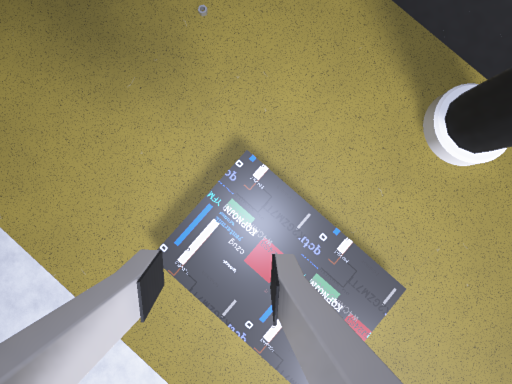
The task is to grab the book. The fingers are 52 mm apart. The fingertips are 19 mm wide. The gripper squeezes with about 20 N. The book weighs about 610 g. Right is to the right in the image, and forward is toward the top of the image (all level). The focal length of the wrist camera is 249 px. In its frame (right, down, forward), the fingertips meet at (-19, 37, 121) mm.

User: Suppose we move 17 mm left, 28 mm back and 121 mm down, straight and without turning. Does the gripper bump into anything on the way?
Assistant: No.
